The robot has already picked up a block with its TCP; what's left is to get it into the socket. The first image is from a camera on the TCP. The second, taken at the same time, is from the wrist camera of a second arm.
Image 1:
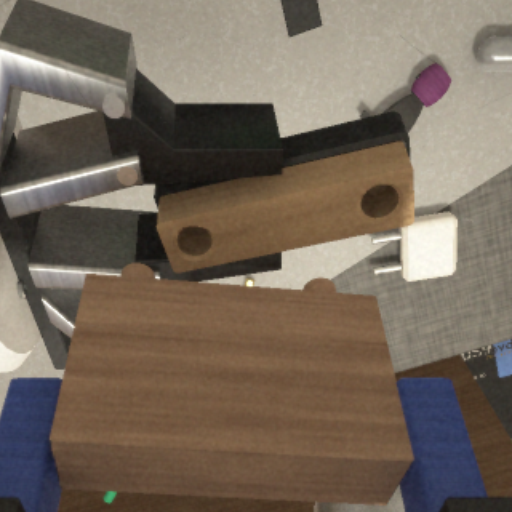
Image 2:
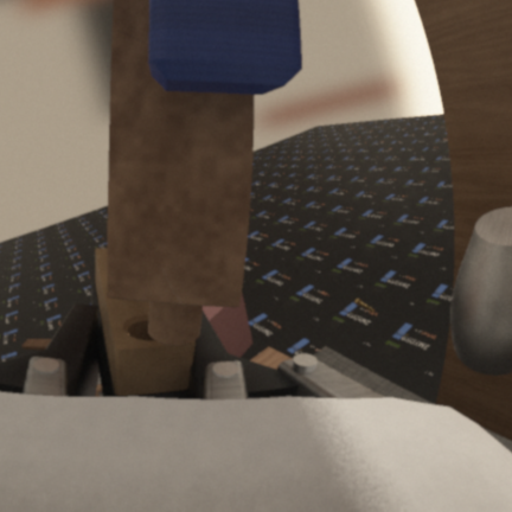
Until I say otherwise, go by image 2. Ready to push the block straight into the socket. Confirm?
Not yet. Roll the block 19.7° counterclockwise, as seen from its rear end. Shift the block 12 mm left and 13 mm farther from the camera. Then slide it straight in.
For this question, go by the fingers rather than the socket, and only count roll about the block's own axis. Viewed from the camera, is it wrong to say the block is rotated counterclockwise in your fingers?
Yes
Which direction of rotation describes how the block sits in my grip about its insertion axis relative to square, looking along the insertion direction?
Clockwise
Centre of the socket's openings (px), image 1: (284, 224)
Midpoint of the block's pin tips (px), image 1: (229, 282)
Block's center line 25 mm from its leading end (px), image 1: (230, 356)
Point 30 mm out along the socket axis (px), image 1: (293, 309)
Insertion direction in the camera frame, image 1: [0.00, -0.78, 0.62]
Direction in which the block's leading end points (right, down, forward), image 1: [0.00, -0.78, 0.62]
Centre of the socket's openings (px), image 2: (131, 283)
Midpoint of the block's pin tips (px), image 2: (182, 281)
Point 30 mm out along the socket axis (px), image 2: (134, 166)
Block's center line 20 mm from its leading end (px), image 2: (187, 190)
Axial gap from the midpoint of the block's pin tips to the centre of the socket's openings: 7 mm
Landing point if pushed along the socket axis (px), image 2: (180, 308)
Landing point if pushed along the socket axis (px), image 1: (229, 265)
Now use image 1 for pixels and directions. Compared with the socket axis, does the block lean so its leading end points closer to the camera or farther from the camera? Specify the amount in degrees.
0.0°
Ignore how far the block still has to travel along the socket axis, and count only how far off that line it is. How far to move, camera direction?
11 mm toward the camera.
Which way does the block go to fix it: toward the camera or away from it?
Toward the camera, 11 mm.
